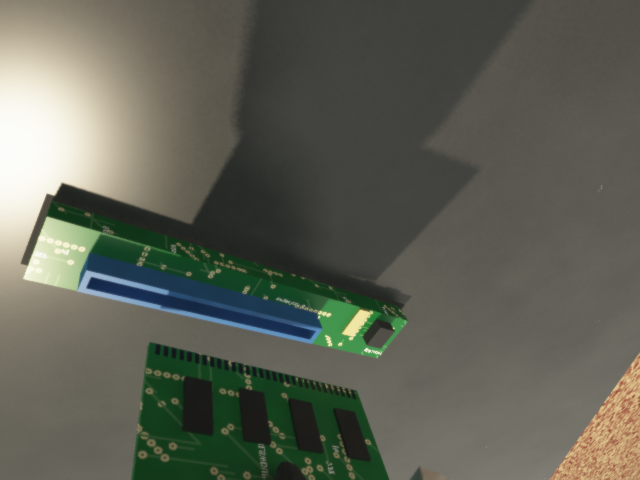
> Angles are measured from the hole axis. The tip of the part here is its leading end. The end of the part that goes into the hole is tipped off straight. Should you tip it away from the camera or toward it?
toward

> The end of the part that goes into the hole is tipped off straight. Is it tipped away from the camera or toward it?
away

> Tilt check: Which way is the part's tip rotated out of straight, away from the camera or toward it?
The tip is rotated 5° away from the camera.

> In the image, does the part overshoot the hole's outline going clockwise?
No.

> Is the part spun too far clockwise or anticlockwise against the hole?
anticlockwise

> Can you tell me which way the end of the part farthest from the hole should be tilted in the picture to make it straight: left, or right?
Right

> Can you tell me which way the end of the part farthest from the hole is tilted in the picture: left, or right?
Left

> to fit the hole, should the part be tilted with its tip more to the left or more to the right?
left

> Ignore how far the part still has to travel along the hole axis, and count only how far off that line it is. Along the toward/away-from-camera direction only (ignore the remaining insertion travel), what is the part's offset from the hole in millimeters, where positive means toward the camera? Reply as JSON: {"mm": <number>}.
{"mm": -15.3}

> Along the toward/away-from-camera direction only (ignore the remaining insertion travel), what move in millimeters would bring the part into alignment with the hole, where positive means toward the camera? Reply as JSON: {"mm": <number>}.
{"mm": 15.3}

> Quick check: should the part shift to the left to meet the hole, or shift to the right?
It should shift to the left.

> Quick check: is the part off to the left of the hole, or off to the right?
It's off to the right.

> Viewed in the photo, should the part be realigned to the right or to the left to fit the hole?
Left
